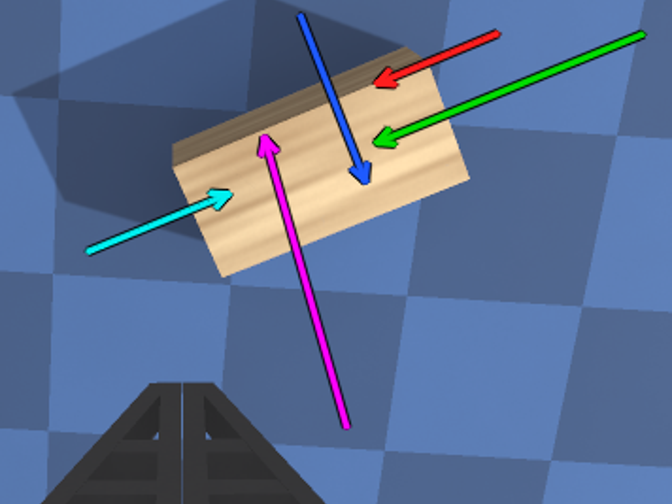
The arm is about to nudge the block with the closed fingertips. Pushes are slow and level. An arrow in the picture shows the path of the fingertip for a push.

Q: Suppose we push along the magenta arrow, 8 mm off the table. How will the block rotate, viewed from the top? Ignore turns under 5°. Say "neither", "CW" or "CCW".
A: CW
